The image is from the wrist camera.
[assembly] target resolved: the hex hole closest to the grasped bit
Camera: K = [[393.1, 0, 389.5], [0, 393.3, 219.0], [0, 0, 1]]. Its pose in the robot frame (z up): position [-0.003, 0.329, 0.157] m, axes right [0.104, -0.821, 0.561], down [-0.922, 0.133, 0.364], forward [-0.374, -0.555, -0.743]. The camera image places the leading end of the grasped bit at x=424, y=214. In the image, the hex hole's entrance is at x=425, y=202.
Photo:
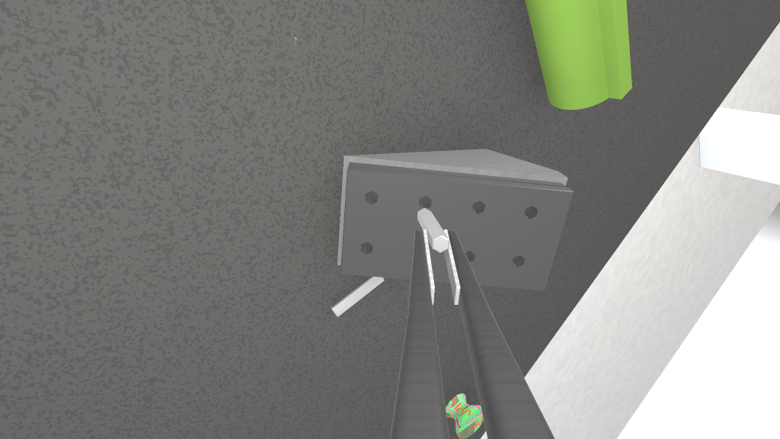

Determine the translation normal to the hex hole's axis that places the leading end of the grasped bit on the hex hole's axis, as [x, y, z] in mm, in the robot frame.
[-1.0, -2.1, 1.4]
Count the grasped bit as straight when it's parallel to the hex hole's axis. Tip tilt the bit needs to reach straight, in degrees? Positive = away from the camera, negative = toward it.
-3°
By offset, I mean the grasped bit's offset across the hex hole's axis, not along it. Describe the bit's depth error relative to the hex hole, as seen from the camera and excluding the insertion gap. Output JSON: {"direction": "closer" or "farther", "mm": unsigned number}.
{"direction": "closer", "mm": 1.9}
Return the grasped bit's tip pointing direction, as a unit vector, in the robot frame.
[-0.08, -0.49, -0.87]
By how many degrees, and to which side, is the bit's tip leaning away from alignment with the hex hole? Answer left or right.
5 degrees, left
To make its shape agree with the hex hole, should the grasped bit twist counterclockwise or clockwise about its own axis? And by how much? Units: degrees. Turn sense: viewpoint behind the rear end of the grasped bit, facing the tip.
5° clockwise
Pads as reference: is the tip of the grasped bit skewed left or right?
Left
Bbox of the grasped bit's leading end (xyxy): [417, 207, 430, 221]
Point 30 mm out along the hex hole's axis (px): x=433, y=229
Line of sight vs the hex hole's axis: 21°
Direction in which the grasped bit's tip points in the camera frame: [-0.09, -0.31, 0.95]
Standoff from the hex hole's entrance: 18.0 mm
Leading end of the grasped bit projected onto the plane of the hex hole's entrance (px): x=420, y=200
